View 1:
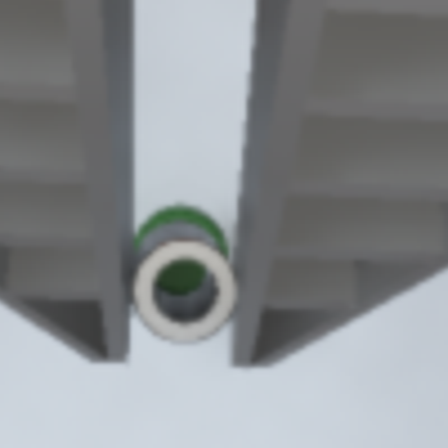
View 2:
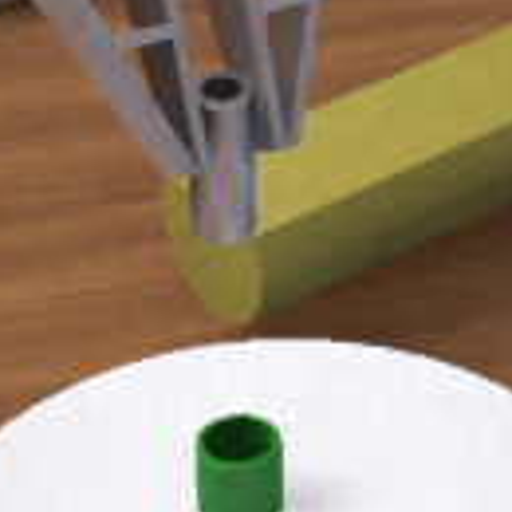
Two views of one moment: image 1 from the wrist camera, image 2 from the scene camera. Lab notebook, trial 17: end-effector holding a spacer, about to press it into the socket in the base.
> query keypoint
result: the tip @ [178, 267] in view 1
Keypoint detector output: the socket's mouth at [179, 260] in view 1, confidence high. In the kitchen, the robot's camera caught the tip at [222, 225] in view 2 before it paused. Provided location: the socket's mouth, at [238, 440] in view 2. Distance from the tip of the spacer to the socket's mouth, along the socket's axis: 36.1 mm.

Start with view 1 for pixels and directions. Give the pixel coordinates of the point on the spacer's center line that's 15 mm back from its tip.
[182, 282]

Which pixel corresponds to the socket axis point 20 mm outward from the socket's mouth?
[178, 277]

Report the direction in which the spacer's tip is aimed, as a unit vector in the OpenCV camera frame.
[-0.10, -0.06, 0.99]

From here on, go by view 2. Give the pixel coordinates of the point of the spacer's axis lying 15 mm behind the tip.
[221, 134]

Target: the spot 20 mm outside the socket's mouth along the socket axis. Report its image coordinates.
[234, 328]

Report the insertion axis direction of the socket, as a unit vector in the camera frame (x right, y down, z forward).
[-0.03, 0.86, 0.51]

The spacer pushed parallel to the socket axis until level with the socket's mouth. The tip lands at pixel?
[230, 428]

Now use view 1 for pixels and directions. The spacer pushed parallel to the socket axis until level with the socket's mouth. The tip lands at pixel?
[180, 238]

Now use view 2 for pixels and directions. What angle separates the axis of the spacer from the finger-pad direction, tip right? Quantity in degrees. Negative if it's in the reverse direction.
-2

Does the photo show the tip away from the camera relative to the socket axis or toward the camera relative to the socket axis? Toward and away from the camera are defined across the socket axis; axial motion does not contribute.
Away

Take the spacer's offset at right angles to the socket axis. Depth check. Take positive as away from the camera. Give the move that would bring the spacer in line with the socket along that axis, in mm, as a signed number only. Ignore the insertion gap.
-2.6
